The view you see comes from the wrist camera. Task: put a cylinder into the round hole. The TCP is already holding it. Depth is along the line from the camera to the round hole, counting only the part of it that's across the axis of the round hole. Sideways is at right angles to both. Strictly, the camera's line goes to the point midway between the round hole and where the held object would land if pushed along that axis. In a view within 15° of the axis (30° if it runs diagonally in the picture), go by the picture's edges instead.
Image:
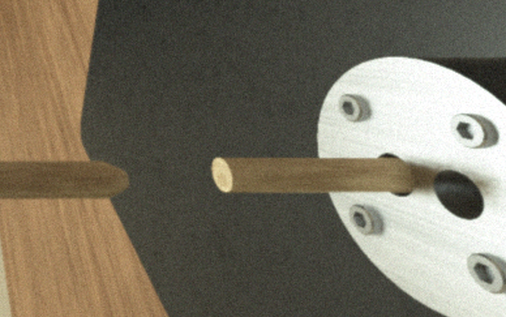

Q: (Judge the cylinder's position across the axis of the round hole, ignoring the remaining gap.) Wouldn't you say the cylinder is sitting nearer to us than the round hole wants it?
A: No

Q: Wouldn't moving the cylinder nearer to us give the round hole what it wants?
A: Yes

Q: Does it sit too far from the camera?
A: Yes.

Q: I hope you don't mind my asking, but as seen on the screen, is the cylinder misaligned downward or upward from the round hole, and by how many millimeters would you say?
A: Upward, 2.8 mm
